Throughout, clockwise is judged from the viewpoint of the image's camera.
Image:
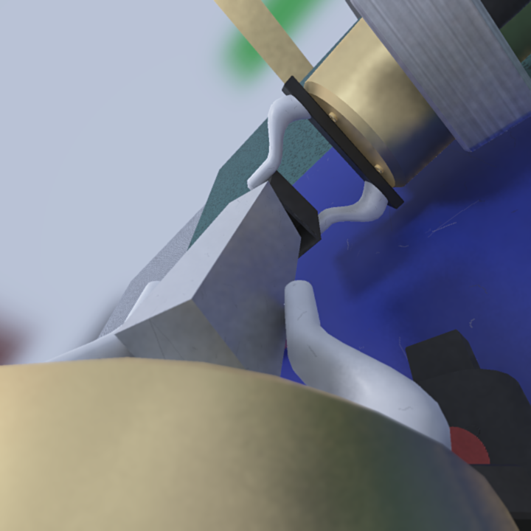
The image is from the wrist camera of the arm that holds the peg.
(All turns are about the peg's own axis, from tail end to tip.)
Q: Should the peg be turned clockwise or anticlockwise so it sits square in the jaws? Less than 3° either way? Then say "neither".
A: Clockwise
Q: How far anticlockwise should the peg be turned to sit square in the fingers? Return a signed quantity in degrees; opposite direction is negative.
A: -30
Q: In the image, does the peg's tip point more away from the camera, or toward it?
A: Away
